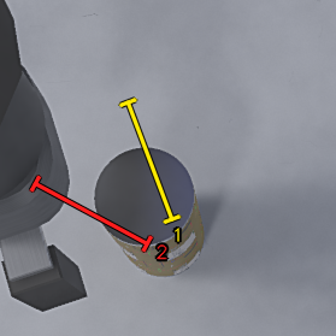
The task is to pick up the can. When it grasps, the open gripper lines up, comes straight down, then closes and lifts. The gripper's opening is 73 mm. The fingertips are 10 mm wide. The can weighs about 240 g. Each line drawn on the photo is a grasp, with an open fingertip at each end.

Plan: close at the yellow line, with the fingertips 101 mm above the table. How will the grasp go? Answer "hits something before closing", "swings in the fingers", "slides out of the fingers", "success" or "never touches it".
hits something before closing
